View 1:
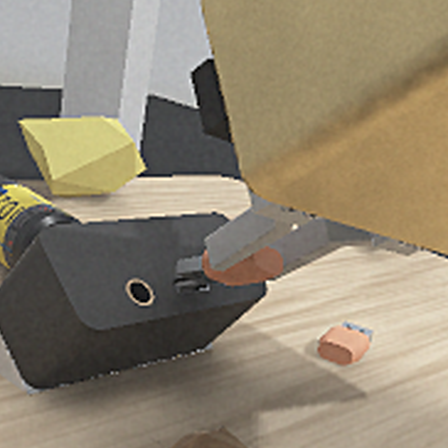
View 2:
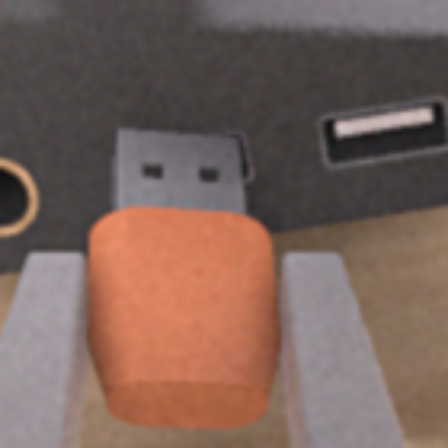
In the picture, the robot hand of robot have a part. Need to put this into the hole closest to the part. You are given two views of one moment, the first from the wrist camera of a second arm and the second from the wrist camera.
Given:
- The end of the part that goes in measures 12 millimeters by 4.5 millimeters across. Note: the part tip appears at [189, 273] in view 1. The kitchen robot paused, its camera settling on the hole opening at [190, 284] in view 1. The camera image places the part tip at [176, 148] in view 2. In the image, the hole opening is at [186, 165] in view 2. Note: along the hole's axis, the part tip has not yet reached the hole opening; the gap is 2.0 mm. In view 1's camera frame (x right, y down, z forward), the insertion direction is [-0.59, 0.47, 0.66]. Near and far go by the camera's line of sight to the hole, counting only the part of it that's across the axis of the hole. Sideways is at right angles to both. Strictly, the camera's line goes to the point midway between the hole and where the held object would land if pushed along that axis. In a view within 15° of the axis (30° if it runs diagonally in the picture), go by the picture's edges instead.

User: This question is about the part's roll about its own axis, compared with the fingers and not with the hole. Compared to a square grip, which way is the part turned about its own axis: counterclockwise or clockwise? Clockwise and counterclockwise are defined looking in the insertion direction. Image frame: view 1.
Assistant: Clockwise

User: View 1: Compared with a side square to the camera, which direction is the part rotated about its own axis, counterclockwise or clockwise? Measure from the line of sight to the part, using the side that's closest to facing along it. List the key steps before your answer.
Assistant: Across its tip, its midline runs from [189, 280] to [190, 265]
Square to the camera, that would run from [191, 280] to [188, 265]
So it's rolled about 22° clockwise
Answer: Clockwise

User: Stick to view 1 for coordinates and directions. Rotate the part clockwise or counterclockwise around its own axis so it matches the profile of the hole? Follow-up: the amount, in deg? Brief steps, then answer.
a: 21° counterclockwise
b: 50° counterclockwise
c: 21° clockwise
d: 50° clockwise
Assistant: Across its tip, its midline runs from [189, 280] to [190, 265]
Matched to the hole, that would run from [191, 280] to [188, 265]
So it's rolled about 21° clockwise
Answer: a

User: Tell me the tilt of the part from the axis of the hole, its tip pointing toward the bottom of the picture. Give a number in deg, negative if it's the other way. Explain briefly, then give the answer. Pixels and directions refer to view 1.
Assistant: Tip at [189, 273]
30 mm back along its center line: [268, 259]
If it were straight, that would be at [250, 213]
The difference has a component of 45.8 px toward the bottom of the picture
At about 3.65 px/mm, that's 45.8 / 3.65 = 12.5 mm
Its rear end leans asin(12.5 / 30) = 25° that way, so its tip points toward the top of the picture
Answer: -25

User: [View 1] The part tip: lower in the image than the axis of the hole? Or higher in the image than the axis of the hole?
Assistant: Higher
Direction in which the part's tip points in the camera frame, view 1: [-0.76, 0.05, 0.65]
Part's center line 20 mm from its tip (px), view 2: [183, 308]
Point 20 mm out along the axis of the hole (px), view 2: [161, 246]
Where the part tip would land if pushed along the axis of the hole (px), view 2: [178, 141]
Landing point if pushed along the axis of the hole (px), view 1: [186, 276]
